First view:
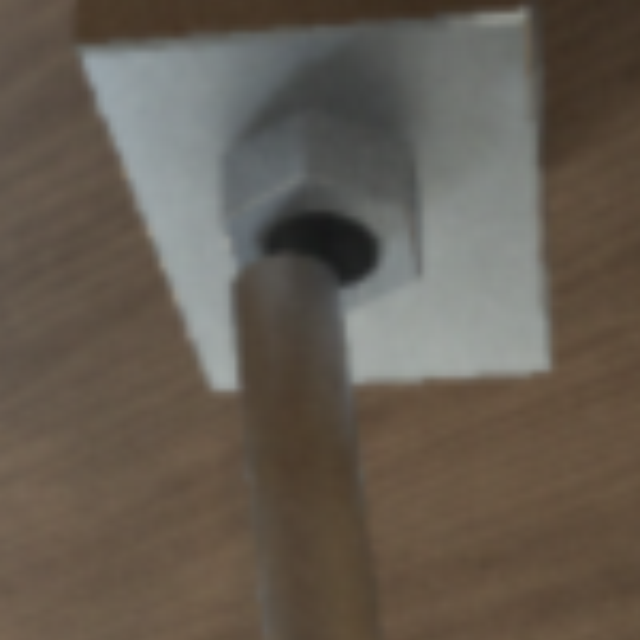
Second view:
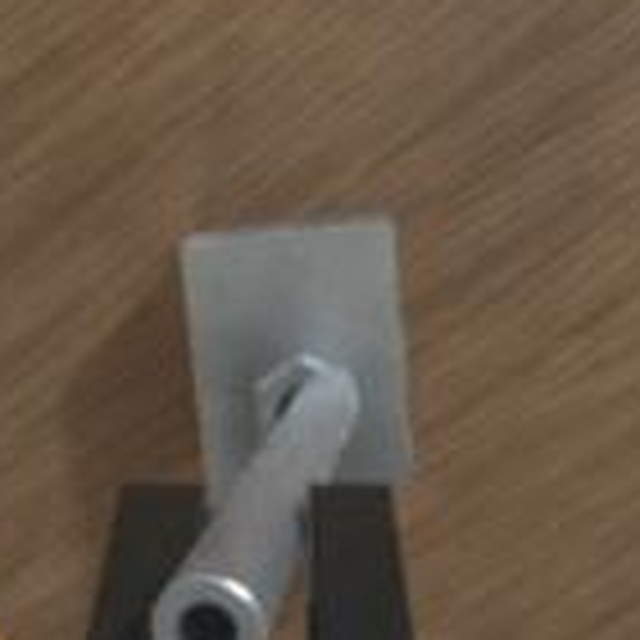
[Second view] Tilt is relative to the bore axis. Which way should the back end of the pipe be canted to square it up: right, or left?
It should be canted right.
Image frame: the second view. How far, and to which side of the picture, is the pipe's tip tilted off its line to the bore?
7° to the right
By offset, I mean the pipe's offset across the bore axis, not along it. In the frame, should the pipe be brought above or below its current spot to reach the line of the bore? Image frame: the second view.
Below
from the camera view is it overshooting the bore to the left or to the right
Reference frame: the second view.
to the right
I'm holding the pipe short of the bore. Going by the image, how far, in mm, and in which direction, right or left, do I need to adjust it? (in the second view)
4.1 mm, left
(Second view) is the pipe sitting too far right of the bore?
yes
